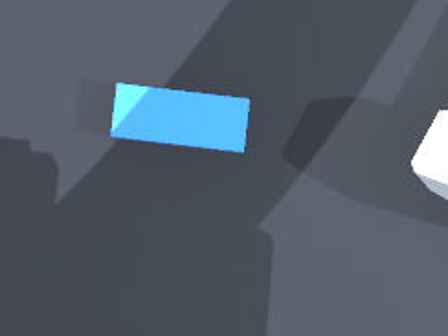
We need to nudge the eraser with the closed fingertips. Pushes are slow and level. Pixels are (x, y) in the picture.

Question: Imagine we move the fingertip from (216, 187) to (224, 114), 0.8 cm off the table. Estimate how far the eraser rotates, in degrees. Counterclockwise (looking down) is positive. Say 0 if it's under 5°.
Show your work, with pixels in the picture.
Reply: In the picture, it goes mostly up.
The center of mass is at (179, 118).
The push's line passes right of the center of mass.
Pushing up, right of the center of mass, turns it counterclockwise.
Answer: 31
